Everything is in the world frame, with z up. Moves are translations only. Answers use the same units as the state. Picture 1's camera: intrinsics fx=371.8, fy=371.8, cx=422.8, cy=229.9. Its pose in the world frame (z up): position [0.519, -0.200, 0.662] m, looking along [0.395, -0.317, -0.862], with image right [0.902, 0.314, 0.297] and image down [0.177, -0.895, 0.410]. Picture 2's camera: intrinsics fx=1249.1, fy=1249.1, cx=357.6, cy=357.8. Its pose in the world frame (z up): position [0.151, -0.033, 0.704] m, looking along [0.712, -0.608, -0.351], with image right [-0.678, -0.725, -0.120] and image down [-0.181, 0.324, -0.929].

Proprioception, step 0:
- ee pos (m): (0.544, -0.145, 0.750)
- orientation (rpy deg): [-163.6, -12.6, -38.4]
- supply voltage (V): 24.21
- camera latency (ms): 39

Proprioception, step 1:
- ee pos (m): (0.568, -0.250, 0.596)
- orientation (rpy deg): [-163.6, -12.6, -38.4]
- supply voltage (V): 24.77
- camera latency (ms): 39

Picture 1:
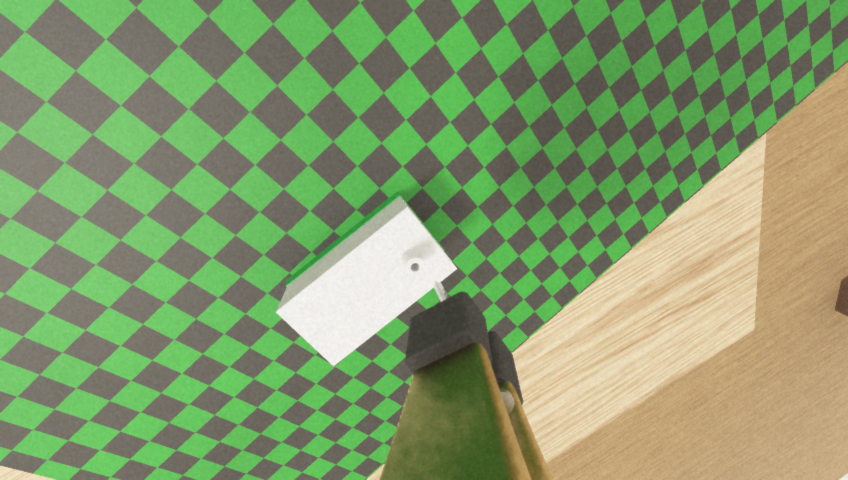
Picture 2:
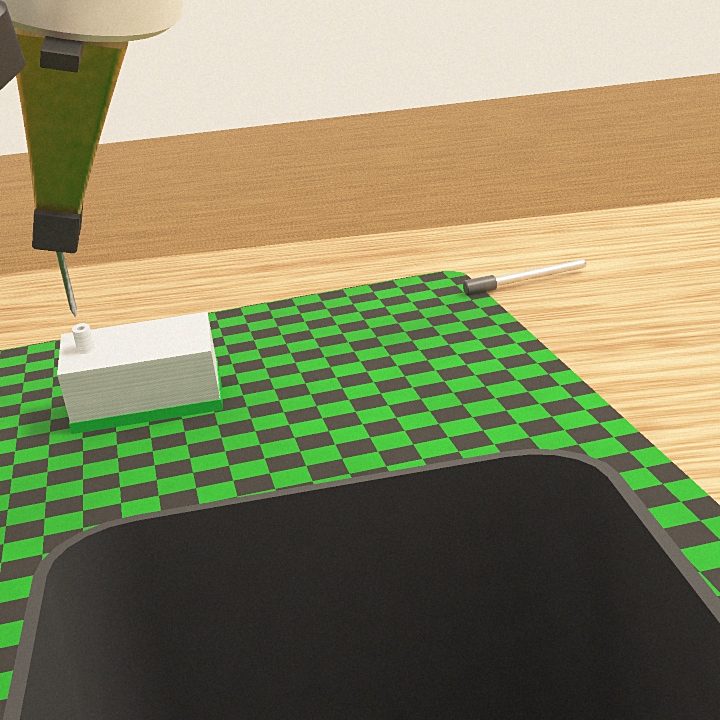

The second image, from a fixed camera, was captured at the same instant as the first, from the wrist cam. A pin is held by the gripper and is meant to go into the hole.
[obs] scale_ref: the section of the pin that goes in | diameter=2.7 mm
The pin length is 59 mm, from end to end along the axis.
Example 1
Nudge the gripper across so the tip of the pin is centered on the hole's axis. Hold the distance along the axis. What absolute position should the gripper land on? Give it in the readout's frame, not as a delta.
(0.560, -0.247, 0.594)
